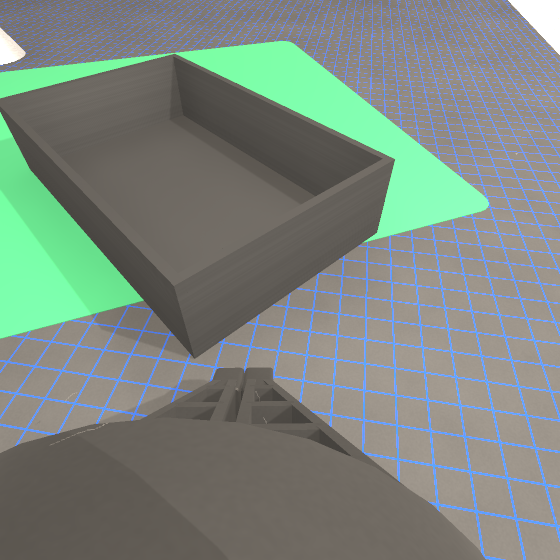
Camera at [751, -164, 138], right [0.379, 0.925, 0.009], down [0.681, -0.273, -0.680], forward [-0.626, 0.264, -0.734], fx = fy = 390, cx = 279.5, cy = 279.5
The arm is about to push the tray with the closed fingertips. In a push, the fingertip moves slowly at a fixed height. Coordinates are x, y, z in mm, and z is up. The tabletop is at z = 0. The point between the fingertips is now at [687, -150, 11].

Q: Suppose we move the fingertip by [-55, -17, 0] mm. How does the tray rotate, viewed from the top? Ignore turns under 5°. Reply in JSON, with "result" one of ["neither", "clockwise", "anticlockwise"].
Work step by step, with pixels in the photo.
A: The push goes from [245, 391] to [166, 295].
In the photo, it goes mostly up.
The center of mass is at [184, 176]. Projected to the push's height, it's at [185, 182].
The push's line passes left of the center of mass.
Pushing up, left of the center of mass, turns it clockwise.
Answer: {"result": "clockwise"}

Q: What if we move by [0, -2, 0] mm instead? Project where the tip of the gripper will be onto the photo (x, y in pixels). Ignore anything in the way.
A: [240, 393]
